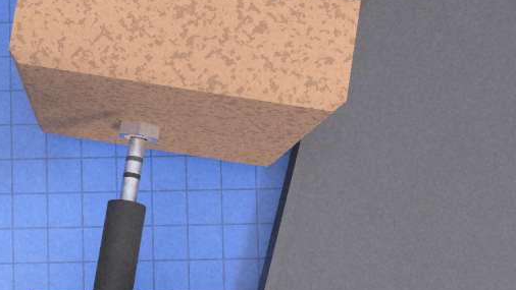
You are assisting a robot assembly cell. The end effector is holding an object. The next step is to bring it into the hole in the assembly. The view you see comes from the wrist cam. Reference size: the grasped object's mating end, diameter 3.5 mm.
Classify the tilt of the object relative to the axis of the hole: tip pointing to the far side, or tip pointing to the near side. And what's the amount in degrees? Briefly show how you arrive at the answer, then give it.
If it were straight, the object would be seen about 79° from end-on
It's seen about 72° from end-on
Its rear end leans 79 - 72 = 7° to the near side, so its tip points to the far side
=> 7° to the far side

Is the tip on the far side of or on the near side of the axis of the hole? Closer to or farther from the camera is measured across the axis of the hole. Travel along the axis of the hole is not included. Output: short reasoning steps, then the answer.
Tip at (137, 138), hole at (138, 138)
Gap along the axis ≈ 3.9 mm
Pushed straight in, it lands at (140, 120)
Its miss has a component of 18.6 px to the near side
Scale that way ≈ 0.97 px/mm
Offset = 18.6 / 0.97 = 19.2 mm
=> near side

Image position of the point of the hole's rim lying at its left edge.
(129, 137)

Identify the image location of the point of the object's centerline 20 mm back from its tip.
(122, 233)

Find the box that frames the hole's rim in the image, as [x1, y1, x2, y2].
[129, 136, 147, 140]

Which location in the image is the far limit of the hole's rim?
(138, 140)

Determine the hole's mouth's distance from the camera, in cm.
19.2 cm

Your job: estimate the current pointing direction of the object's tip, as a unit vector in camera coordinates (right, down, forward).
[0.16, -0.97, 0.16]

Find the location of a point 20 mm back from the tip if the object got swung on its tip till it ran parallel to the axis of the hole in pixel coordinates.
(122, 235)
